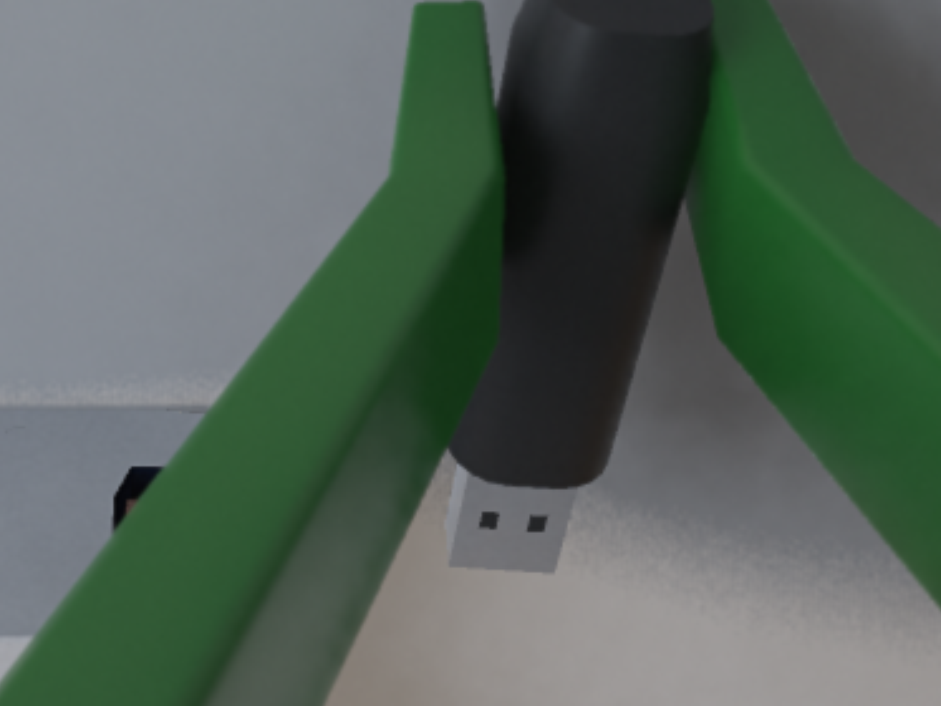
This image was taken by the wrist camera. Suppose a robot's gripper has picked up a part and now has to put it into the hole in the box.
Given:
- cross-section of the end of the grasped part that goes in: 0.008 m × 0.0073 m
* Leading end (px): (497, 534)
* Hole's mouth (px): (168, 503)
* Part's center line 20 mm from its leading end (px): (542, 345)
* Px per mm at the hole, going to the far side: 9.9
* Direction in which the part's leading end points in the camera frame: [-0.08, 0.76, 0.64]
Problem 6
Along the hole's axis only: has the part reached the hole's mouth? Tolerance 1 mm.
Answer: Yes
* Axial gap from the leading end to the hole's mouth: 0.3 mm
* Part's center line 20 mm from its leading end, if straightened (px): (529, 345)
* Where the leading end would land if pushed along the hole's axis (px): (497, 537)
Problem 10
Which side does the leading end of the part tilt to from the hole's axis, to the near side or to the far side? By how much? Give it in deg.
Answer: 0°
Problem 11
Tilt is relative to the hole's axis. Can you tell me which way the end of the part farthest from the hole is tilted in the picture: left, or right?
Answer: Right
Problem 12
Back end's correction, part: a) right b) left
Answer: b
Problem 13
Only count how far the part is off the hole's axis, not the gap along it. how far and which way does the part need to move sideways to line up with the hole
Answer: 25.3 mm left
